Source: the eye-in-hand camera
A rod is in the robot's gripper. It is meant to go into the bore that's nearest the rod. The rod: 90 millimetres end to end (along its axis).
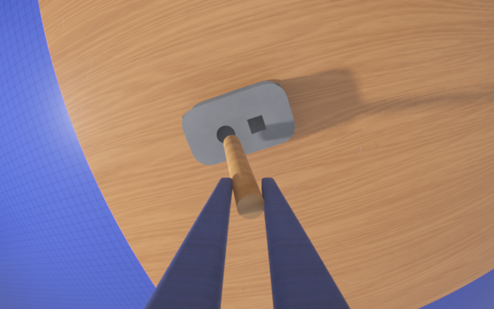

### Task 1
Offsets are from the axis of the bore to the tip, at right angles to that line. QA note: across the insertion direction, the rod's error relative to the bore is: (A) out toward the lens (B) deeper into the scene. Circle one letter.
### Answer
B

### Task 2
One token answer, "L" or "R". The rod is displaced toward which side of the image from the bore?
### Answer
R

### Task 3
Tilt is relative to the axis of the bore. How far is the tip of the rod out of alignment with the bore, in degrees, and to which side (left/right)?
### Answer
8 degrees, left

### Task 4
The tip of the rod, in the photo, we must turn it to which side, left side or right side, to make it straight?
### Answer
right

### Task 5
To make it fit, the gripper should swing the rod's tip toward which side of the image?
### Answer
Right
